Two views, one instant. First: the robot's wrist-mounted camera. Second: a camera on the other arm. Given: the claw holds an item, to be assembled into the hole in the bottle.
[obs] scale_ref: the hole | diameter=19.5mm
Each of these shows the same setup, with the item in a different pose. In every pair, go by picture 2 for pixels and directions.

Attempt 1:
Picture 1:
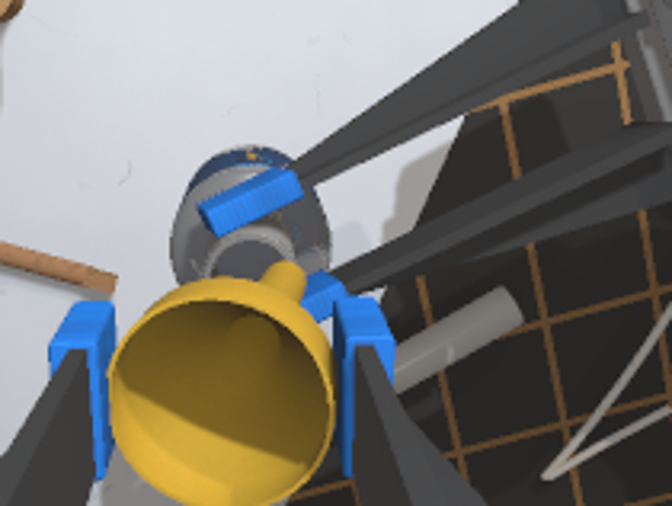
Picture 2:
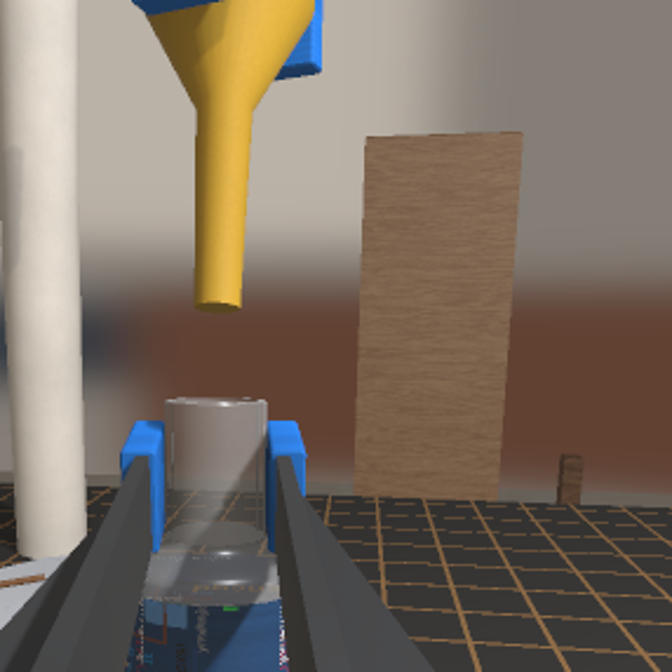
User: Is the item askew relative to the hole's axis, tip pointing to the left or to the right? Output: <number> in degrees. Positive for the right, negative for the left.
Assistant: -2
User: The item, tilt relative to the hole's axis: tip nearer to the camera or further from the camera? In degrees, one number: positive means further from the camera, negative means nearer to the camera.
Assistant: -10
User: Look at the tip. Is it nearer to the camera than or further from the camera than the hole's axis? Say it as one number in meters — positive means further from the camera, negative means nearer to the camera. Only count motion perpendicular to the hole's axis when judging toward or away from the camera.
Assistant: -0.009
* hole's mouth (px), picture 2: (215,400)

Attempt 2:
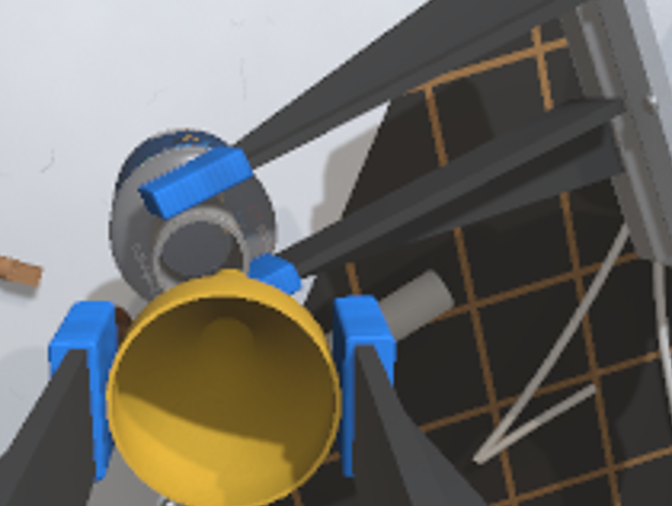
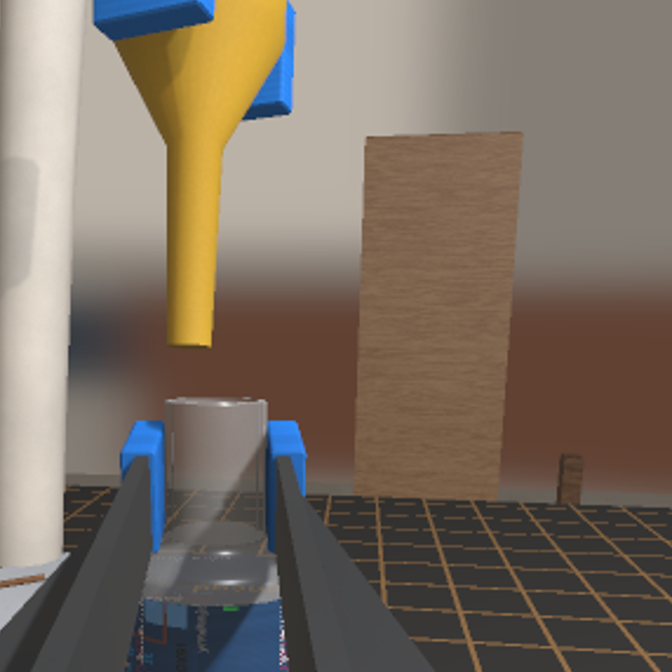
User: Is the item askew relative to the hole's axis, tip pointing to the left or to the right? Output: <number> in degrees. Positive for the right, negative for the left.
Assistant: -2
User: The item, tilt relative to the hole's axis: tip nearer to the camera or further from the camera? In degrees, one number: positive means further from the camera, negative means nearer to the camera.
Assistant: -5
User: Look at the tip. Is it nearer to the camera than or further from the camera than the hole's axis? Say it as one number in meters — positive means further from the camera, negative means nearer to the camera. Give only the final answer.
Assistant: -0.003
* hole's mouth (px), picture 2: (215,400)

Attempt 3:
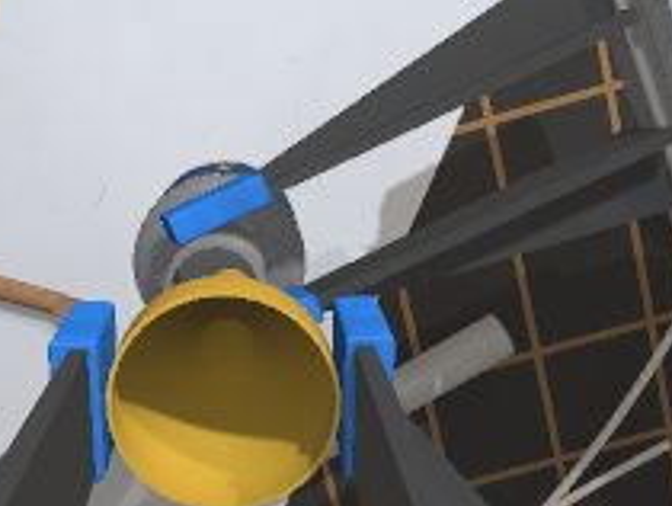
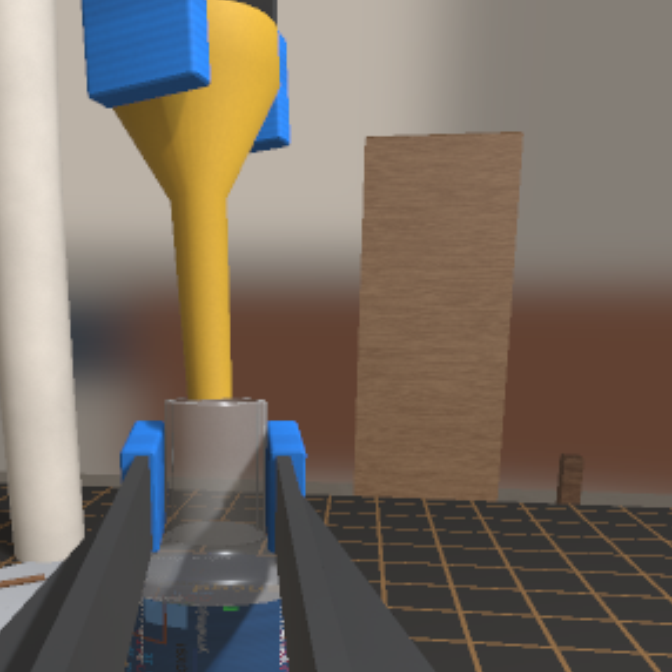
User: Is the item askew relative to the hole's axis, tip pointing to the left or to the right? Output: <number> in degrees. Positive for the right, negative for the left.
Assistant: 3
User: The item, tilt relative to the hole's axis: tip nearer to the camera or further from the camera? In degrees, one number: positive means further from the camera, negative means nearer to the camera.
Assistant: -1
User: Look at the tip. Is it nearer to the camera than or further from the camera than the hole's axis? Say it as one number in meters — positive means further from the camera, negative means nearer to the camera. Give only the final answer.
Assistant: -0.003
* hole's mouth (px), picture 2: (215,400)

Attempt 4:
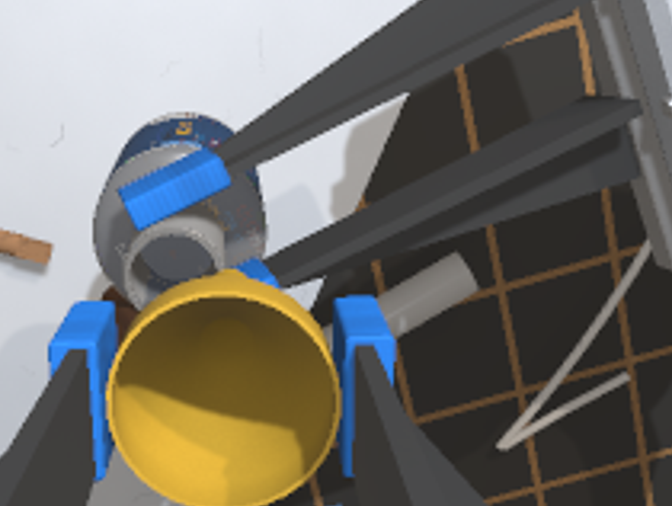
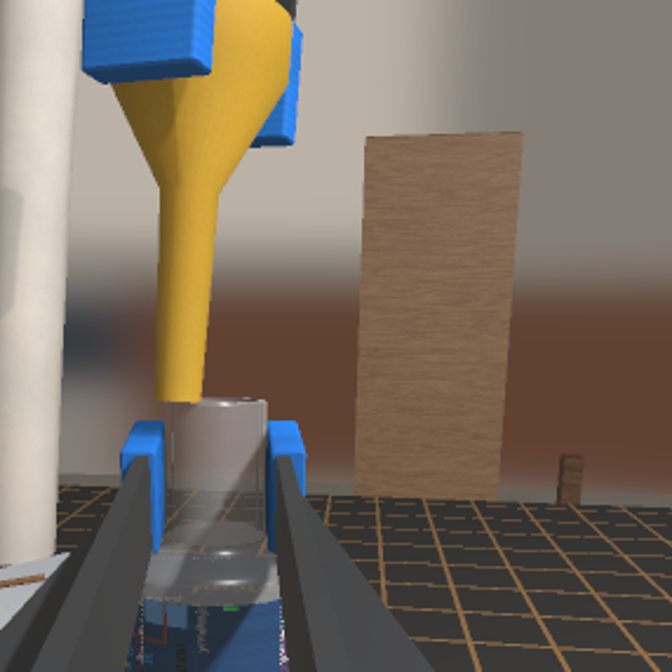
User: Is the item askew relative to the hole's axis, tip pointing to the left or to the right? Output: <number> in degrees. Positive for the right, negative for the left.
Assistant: -4
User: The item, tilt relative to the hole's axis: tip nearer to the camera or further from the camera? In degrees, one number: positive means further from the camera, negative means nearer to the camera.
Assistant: 0
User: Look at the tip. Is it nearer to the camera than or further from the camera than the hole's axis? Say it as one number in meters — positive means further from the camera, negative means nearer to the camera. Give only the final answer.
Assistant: -0.010
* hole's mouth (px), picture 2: (215,400)
